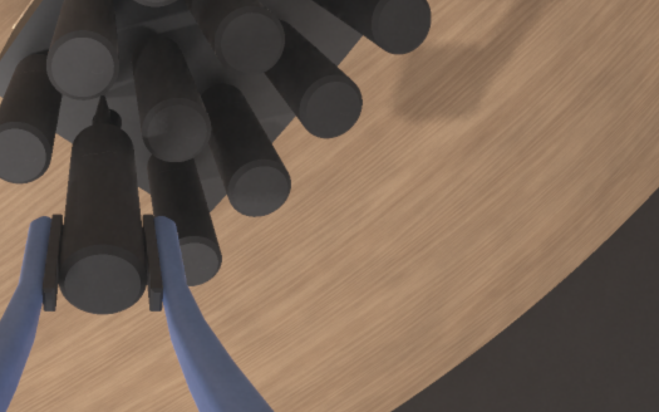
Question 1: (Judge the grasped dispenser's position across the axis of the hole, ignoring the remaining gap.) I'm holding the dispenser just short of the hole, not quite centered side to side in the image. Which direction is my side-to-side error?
Leftward.
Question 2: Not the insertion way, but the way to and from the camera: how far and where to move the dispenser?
7.3 mm farther from the camera
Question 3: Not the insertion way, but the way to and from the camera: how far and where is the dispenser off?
7.3 mm too close to the camera
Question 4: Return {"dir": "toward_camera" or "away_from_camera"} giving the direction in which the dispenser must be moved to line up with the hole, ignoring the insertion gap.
{"dir": "away_from_camera"}
